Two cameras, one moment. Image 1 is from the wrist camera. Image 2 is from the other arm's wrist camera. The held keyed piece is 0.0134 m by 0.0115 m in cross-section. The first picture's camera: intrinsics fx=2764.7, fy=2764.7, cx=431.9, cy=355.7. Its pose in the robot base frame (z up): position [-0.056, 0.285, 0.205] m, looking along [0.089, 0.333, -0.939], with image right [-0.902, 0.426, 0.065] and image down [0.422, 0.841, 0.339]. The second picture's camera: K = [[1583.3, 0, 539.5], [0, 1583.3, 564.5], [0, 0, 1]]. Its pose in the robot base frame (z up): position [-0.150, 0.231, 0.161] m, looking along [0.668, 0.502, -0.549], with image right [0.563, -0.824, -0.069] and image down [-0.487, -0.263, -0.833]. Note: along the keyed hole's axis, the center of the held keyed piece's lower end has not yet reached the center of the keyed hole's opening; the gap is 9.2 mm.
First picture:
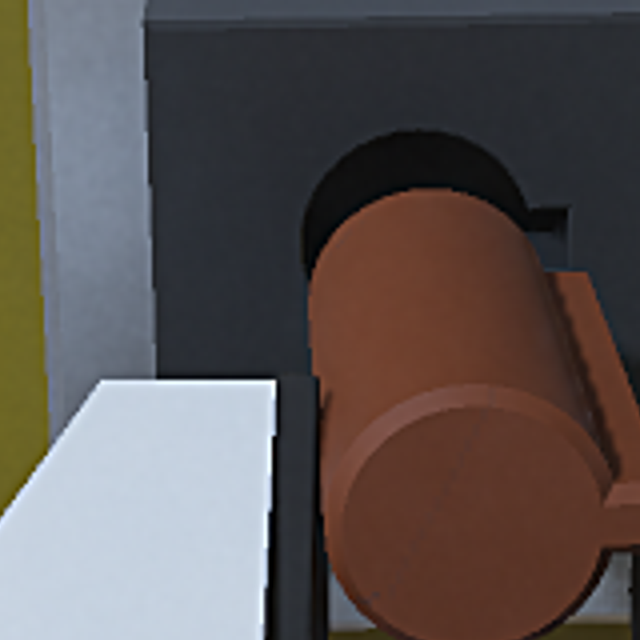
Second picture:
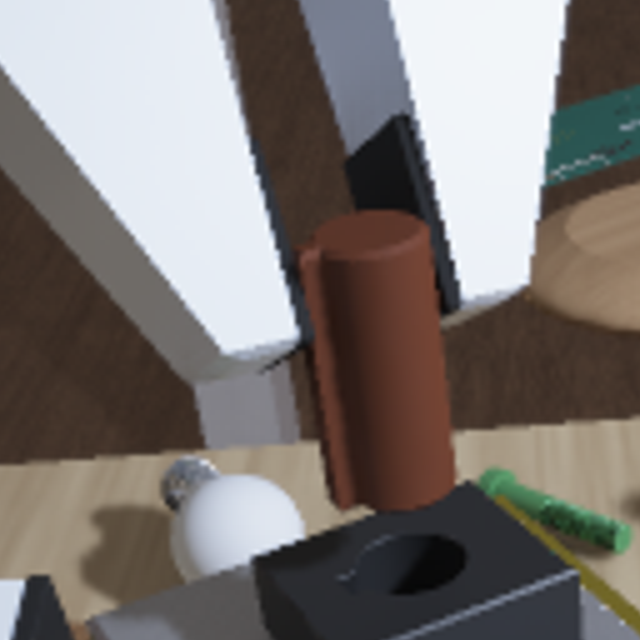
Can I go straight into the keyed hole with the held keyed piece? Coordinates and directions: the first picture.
Yes. It's lined up and straight, so push it straight in.
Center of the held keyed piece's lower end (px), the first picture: (427, 300)
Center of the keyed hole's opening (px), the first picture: (418, 244)
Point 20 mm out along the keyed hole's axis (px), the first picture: (445, 379)
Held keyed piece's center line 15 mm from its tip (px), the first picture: (449, 411)
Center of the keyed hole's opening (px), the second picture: (410, 562)
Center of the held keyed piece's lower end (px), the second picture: (402, 487)
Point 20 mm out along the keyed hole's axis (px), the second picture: (388, 393)
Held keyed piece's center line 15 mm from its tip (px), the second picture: (384, 355)
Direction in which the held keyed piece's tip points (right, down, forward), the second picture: [0.07, 0.83, 0.55]
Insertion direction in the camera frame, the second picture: [0.07, 0.83, 0.55]
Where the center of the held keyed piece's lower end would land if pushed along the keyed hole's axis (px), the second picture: (412, 562)
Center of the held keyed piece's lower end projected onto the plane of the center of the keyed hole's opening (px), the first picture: (415, 242)
